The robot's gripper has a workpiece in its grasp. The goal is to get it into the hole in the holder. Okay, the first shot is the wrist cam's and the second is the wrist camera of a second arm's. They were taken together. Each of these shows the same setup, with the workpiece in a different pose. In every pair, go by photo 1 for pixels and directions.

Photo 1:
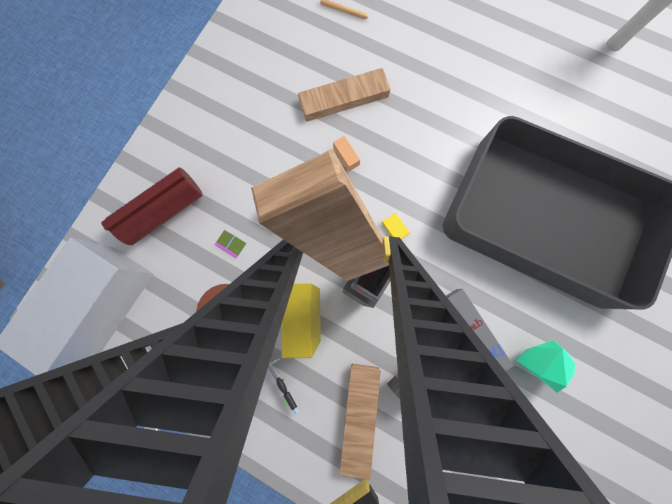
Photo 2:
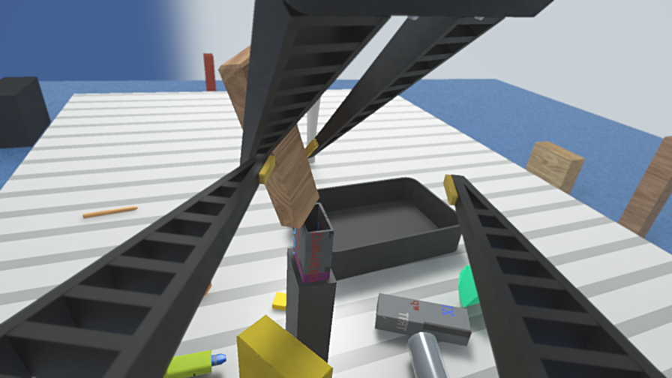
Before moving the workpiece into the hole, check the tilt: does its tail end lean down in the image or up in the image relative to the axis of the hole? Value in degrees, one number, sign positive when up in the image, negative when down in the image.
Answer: 7
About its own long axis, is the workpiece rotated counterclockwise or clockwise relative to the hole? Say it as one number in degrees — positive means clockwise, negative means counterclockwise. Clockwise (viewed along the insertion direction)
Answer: 39
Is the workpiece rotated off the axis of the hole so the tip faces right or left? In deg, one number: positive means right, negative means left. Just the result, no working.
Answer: 17
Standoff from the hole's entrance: 5 mm

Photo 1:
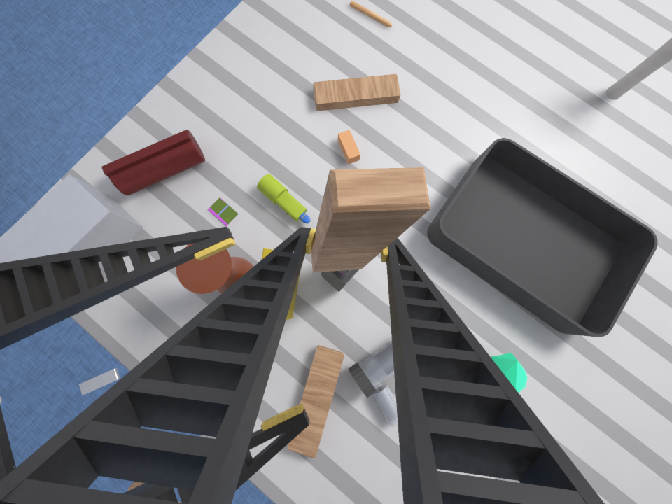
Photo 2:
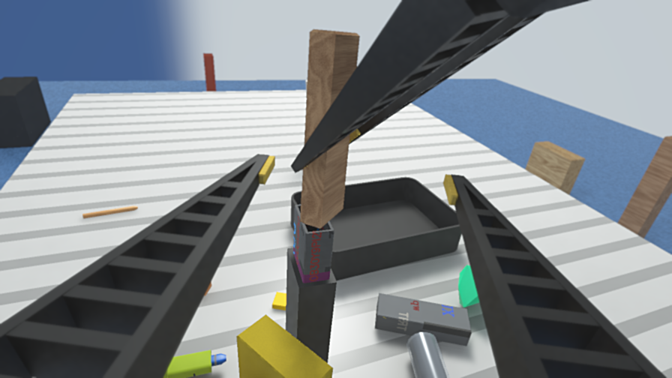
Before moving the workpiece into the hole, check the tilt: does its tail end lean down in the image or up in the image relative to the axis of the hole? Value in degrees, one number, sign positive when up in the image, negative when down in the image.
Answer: 3
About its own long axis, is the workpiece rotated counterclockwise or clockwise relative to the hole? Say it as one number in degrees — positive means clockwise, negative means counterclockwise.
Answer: 43
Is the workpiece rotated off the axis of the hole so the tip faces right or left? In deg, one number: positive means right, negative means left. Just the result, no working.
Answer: -6
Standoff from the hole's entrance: 12 mm

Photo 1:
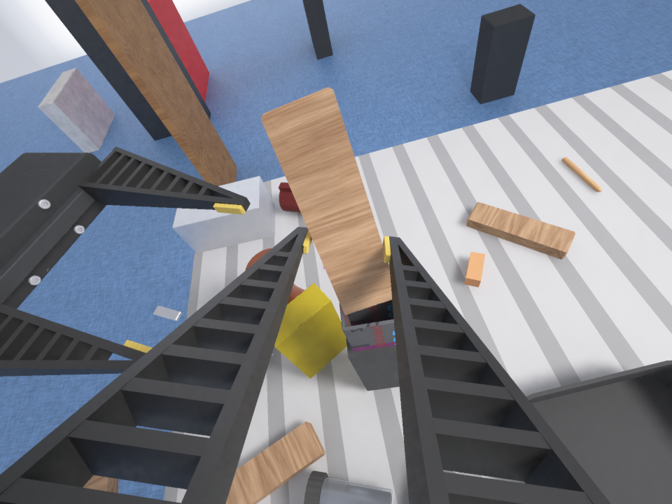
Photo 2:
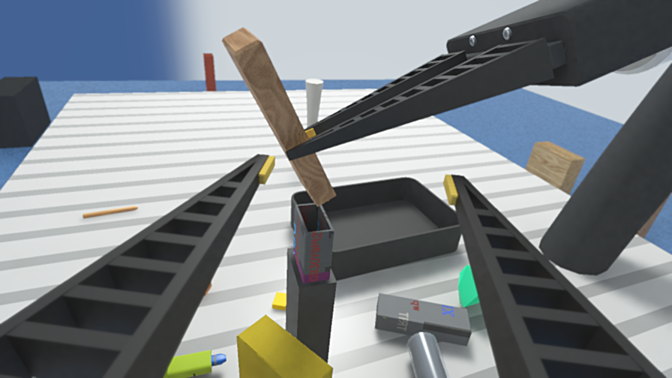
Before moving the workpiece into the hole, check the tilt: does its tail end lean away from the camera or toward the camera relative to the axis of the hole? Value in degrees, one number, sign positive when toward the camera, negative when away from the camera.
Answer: -27
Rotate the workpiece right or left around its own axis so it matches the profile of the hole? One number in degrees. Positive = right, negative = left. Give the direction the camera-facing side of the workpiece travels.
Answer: -7
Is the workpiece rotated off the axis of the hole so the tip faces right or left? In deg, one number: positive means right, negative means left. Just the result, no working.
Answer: 5
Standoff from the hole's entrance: 17 mm

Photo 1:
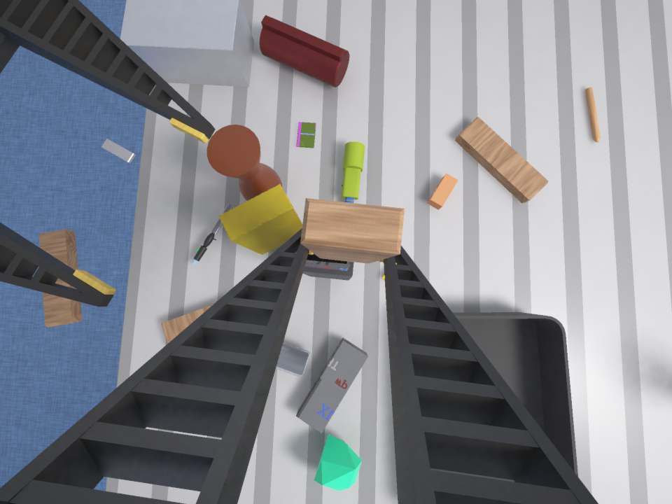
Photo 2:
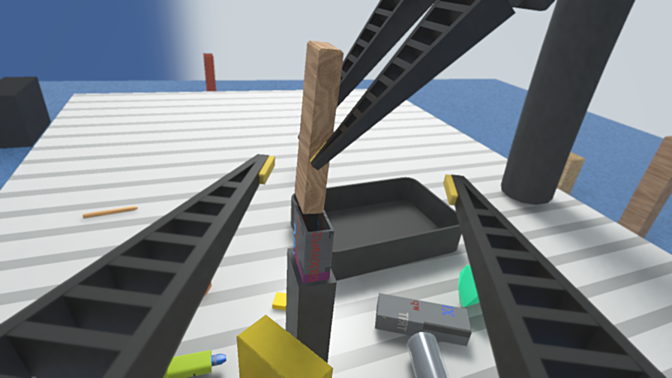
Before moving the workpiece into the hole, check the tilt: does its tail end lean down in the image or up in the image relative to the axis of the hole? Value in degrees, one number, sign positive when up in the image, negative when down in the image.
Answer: -3
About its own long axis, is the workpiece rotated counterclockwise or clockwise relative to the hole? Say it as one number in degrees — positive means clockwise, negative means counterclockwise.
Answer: 1
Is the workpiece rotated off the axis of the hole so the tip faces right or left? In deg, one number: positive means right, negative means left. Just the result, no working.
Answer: 0
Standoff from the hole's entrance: 2 mm

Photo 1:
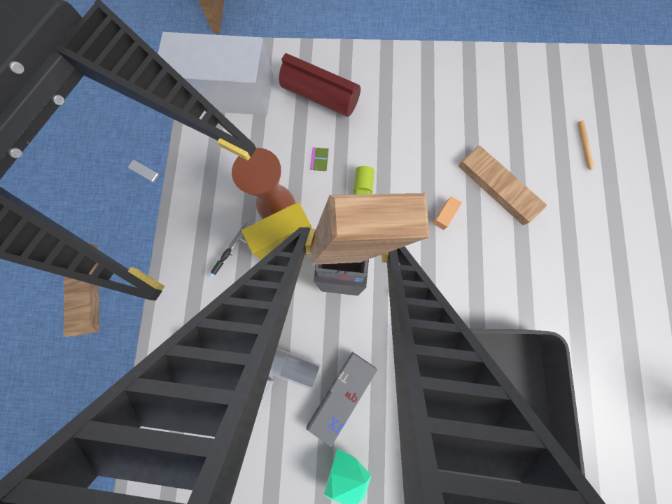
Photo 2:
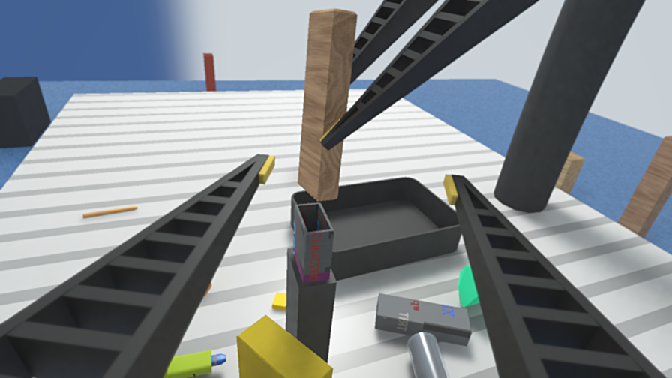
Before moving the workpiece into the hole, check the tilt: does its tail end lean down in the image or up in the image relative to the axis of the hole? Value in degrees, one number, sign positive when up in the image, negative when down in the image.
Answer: -5
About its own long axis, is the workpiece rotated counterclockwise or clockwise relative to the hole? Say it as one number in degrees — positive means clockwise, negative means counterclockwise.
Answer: -10
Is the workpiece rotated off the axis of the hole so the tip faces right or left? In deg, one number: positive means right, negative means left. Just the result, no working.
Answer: -8
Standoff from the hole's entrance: 19 mm

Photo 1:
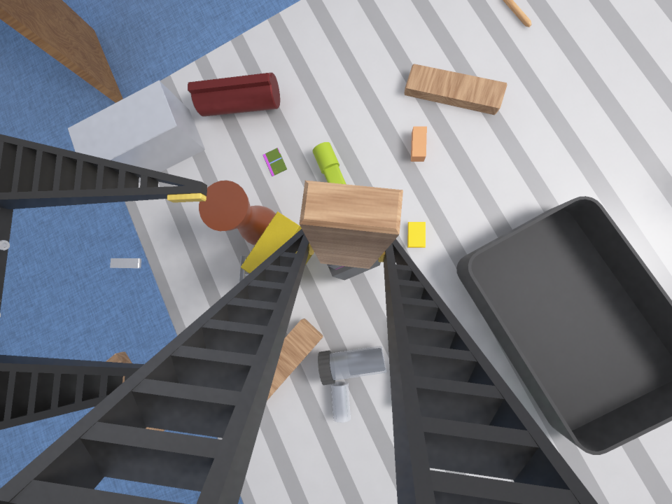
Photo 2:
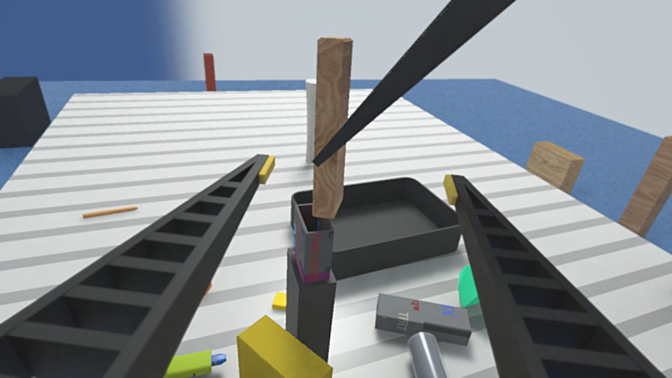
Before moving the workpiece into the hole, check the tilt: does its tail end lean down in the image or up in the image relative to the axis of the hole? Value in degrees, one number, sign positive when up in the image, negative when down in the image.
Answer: 2
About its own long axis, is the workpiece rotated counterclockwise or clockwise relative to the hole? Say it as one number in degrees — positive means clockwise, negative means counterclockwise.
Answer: 29
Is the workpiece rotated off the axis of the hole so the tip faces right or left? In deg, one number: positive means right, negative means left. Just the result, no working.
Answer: -5
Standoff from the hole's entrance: 7 mm
